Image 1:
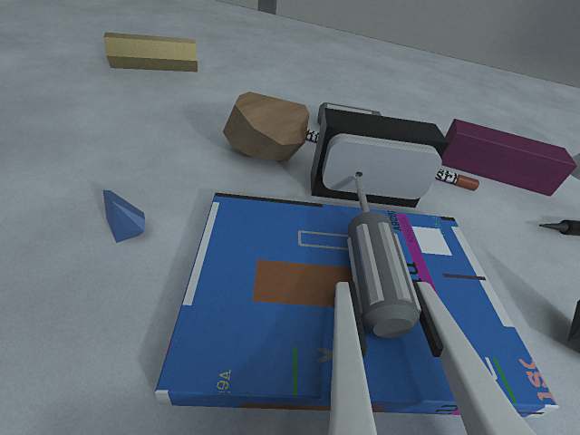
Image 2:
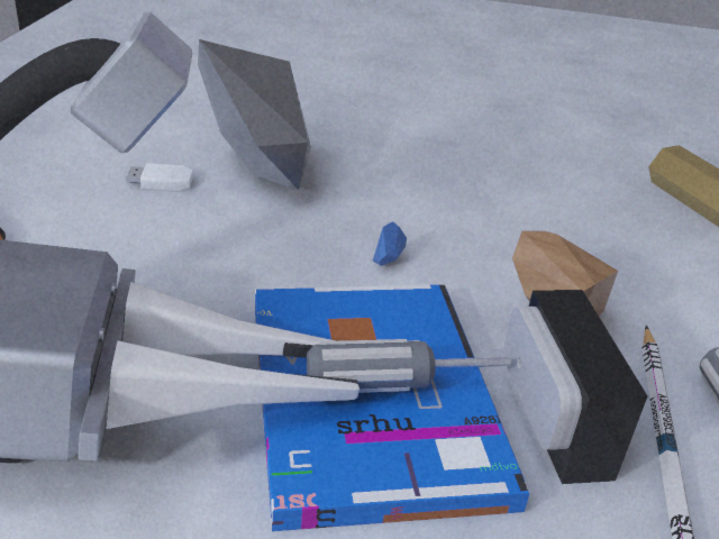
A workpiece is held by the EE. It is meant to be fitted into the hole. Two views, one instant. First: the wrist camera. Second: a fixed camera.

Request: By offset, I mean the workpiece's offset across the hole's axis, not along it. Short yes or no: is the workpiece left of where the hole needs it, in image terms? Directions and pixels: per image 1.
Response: Yes
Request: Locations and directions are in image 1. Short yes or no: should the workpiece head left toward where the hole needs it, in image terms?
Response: No
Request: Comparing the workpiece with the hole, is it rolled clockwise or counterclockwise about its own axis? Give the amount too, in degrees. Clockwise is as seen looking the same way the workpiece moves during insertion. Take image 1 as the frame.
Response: Unclear from this view: somewhere between 3° clockwise and 30° counterclockwise. I'd look again from closer, or from another side.
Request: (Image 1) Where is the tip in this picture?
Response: (357, 178)
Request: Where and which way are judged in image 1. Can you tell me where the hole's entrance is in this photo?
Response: (358, 175)
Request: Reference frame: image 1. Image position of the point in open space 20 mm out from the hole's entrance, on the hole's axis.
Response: (364, 198)
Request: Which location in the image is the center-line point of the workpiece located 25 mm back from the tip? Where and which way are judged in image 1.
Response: (365, 210)
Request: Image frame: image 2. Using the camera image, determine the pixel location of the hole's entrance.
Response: (519, 362)
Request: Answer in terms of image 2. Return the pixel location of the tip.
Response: (510, 361)
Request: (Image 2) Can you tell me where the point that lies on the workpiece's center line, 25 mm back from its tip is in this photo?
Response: (451, 363)
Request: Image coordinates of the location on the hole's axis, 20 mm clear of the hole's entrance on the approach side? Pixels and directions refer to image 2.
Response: (472, 364)
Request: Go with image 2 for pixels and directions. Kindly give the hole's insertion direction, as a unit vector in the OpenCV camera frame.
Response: [0.99, -0.01, 0.16]
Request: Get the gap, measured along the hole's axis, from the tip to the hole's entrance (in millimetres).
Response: 3.7
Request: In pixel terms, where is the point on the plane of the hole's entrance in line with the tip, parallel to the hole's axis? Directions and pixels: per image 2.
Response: (518, 361)
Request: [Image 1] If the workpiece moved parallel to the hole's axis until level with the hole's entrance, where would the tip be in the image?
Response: (356, 174)
